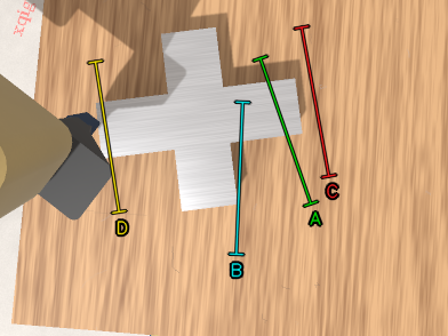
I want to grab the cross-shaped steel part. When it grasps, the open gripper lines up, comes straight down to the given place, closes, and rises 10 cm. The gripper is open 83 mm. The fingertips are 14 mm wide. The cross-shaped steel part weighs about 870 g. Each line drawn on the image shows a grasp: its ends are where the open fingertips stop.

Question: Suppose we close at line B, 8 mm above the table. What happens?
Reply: A finger hits the cross-shaped steel part on the way in.
